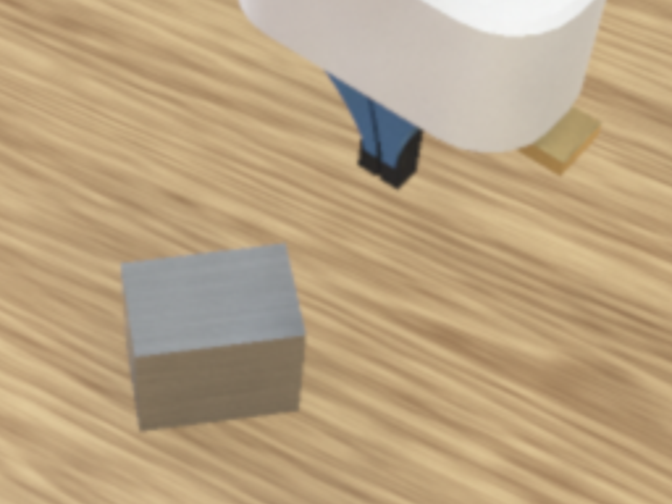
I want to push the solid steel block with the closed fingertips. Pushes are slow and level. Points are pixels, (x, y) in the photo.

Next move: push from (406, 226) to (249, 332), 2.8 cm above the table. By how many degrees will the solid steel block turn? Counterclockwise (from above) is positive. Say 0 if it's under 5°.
-16

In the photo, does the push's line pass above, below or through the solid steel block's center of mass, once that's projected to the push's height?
Below it

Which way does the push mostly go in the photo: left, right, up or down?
left
